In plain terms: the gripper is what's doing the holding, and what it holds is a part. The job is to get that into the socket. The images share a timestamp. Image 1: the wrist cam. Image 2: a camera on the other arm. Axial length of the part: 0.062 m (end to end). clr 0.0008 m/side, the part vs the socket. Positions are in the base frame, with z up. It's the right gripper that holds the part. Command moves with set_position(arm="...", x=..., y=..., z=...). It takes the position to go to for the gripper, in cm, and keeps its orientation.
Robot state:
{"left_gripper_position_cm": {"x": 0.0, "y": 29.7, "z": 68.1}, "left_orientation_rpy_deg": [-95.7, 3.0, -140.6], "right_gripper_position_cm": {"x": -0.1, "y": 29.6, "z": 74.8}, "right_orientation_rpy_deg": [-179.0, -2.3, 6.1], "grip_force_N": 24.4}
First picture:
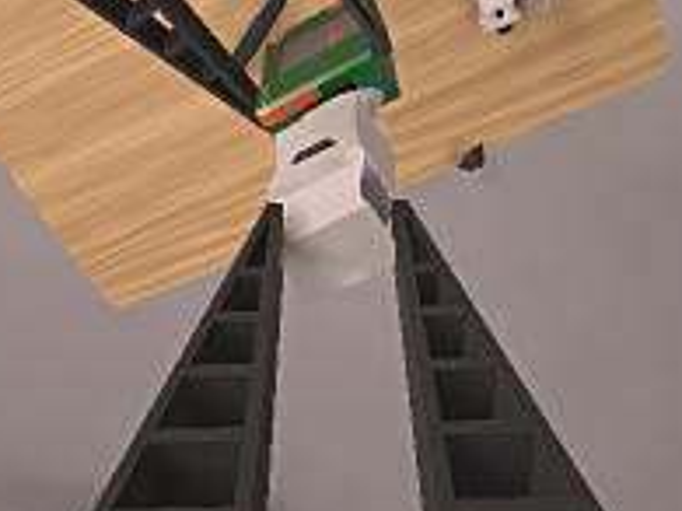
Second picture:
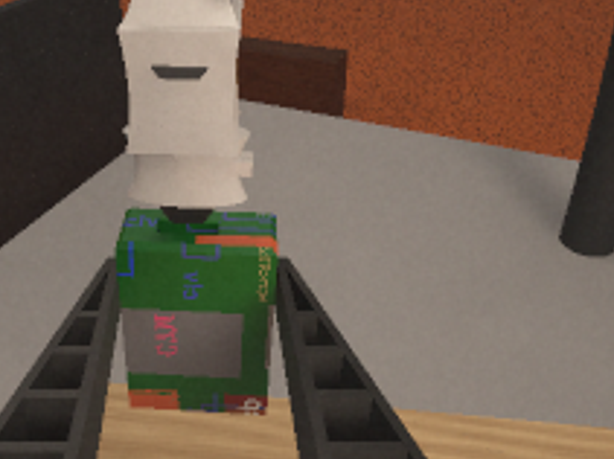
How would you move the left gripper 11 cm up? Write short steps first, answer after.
Now at {"x": 0.0, "y": 29.7, "z": 68.1}
Move by {"x": 0.0, "y": 0.0, "z": 11.0}
x: 0.0 + 0.0 = 0.0
y: 29.7 + 0.0 = 29.7
z: 68.1 + 11.0 = 79.1
Final answer: set_position(arm="left", x=0.0, y=29.7, z=79.1)

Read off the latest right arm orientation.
[-179.0, -2.3, 6.1]
